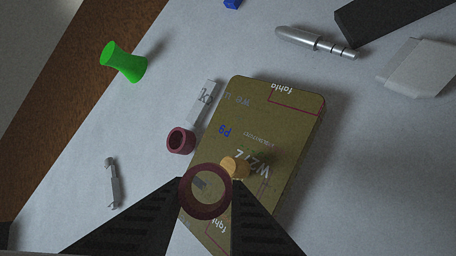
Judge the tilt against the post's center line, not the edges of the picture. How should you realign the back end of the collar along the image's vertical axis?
Tilt it up

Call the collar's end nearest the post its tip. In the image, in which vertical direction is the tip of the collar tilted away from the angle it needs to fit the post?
Up

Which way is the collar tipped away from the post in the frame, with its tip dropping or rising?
rising

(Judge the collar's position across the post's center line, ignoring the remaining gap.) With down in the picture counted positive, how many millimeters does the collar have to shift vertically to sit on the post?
-12.3 mm

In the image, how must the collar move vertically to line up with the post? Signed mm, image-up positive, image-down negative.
+12.3 mm

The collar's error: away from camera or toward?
Away from the camera.

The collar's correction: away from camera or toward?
Toward the camera.

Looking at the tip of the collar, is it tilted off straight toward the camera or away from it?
Away
